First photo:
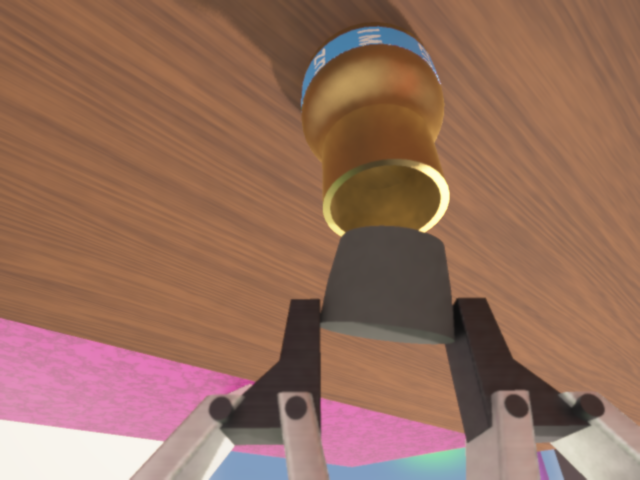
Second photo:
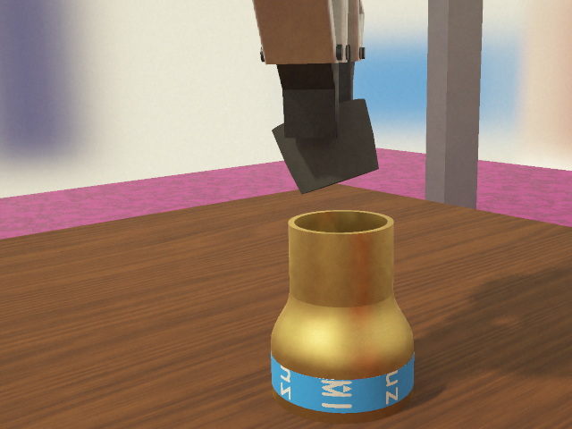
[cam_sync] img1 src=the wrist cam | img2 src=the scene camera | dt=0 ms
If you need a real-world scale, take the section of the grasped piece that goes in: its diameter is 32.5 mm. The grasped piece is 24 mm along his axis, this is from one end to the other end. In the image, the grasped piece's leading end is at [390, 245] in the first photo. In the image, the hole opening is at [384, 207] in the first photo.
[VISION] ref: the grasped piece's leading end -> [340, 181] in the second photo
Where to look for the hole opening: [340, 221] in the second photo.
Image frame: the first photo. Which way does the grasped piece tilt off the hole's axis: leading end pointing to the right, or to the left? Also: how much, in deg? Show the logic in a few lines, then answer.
Leading end at [390, 245]
20 mm back along its center line: [385, 317]
If it were straight, that would be at [400, 309]
The difference has a component of 16.7 px to the left
At about 3.98 px/mm, that's 16.7 / 3.98 = 4.2 mm
Its tail end leans asin(4.2 / 20) = 12° that way, so its leading end points to the right
So: 12° right

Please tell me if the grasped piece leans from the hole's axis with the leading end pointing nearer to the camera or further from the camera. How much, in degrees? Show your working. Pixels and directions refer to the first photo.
If it were straight, the grasped piece would be seen about 53° from end-on
It's seen about 71° from end-on
Its tail end leans 71 - 53 = 18° further from the camera, so its leading end points nearer to the camera
So: 18° nearer
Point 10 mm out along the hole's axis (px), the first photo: [388, 233]
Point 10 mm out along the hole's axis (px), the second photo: [340, 193]
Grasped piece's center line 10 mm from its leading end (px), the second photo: [331, 154]
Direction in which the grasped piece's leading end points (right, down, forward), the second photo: [0.31, 0.95, 0.00]
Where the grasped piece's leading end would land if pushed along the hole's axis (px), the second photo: [340, 221]
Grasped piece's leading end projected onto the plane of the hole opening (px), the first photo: [385, 207]
